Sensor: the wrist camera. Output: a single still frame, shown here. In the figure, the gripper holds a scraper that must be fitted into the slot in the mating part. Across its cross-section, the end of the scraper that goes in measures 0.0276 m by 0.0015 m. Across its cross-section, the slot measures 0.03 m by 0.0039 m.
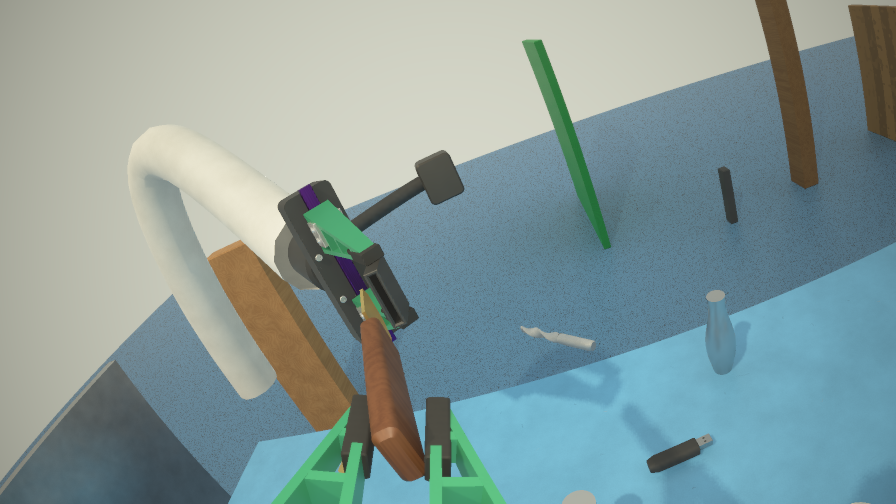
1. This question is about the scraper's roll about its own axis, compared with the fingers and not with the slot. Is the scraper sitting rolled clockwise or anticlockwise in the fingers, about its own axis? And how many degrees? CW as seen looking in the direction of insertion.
anticlockwise, 27 degrees
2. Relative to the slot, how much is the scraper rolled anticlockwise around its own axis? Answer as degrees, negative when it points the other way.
0
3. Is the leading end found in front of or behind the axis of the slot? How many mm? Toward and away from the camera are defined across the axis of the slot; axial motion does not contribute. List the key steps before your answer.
Leading end at (374, 306), slot at (385, 300)
Gap along the axis ≈ 19.7 mm
Pushed straight in, it lands at (378, 288)
Its miss has a component of 10.0 px toward the viewer
Scale that way ≈ 1.74 px/mm
Offset = 10.0 / 1.74 = 5.7 mm
Answer: in front, 5.7 mm
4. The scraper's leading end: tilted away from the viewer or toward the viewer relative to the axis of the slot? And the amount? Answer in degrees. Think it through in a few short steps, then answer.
If it were straight, the scraper would be seen about 29° from end-on
It's seen about 24° from end-on
Its back end leans 29 - 24 = 5° toward the viewer, so its leading end points away from the viewer
Answer: away, 5 degrees
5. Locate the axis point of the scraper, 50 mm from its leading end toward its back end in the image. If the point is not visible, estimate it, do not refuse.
(383, 360)
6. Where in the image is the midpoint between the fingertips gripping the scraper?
(401, 408)
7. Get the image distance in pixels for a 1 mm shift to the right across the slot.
1.9
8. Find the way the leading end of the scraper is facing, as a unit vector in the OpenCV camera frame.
[-0.22, -0.29, 0.93]
